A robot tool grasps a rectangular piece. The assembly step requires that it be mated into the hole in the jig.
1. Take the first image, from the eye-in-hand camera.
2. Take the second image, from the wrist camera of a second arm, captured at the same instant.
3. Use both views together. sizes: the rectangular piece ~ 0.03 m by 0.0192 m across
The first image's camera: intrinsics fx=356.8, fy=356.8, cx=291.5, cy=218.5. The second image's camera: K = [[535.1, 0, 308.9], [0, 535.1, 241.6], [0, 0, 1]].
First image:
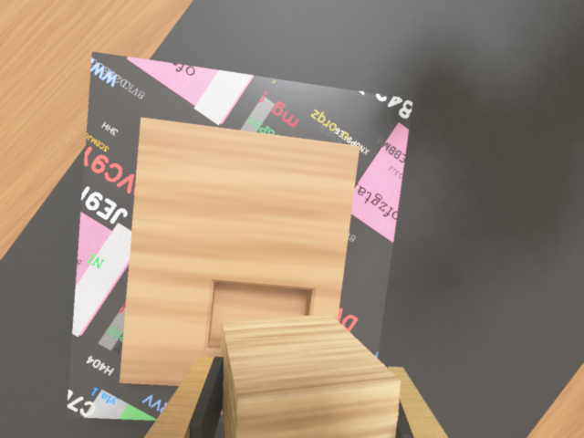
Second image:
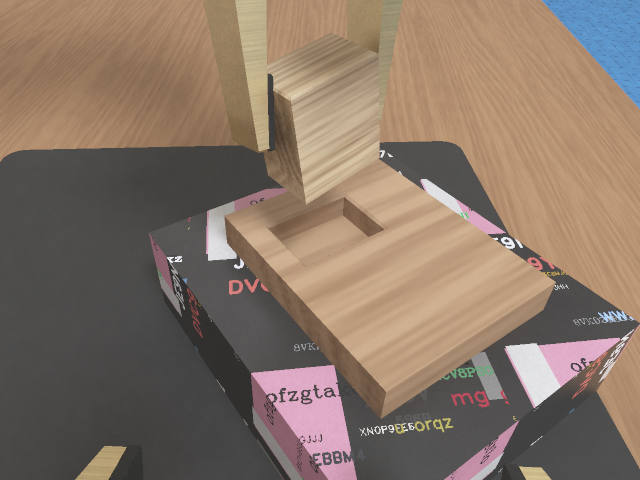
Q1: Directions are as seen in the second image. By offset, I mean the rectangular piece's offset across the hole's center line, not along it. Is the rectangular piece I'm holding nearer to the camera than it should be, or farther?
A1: It's nearer than it should be.
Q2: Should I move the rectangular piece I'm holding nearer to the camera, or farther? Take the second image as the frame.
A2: I should move it farther.
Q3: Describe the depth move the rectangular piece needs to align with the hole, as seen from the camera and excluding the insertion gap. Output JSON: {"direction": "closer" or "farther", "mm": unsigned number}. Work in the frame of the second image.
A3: {"direction": "farther", "mm": 4}
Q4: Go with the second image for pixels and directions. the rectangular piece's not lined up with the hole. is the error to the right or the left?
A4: to the left
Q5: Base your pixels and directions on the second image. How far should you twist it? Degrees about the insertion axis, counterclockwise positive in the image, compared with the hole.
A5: -4
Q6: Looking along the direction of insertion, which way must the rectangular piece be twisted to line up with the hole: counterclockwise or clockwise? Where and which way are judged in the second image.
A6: clockwise
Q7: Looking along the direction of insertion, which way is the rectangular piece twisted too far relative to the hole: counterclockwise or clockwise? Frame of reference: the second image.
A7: counterclockwise
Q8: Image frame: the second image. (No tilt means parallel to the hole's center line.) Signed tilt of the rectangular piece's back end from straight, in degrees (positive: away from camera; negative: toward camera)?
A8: -6°
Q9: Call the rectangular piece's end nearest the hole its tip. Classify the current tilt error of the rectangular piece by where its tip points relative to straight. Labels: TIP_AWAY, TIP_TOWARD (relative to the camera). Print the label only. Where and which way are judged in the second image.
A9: TIP_AWAY
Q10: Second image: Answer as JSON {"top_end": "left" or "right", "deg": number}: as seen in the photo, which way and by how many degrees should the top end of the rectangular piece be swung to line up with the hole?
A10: {"top_end": "right", "deg": 7}
